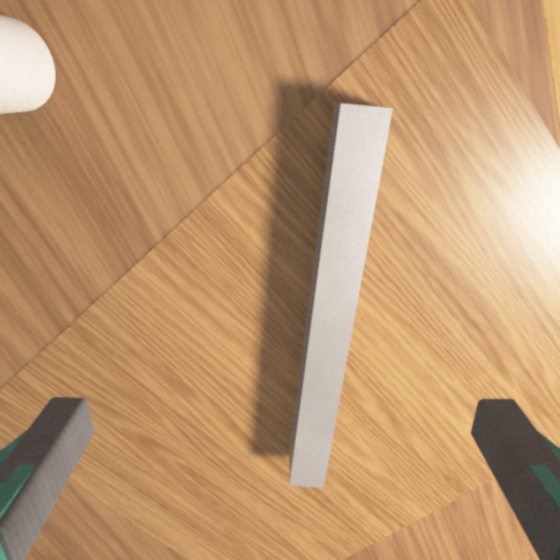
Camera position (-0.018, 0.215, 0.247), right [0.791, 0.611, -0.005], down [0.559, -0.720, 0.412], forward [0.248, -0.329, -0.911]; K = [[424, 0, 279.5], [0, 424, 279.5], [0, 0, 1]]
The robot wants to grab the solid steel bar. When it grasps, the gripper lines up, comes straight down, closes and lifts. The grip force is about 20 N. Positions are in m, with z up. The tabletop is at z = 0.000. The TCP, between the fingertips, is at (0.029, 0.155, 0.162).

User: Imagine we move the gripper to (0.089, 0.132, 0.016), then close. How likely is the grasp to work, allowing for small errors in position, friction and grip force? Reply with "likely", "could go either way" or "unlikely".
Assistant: could go either way

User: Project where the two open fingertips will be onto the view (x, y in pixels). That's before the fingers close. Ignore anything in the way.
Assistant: (257, 319) and (414, 319)

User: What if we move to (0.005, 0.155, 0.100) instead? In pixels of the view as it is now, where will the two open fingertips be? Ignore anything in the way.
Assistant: (102, 270) and (362, 270)

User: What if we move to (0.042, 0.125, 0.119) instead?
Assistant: (131, 401) and (389, 402)
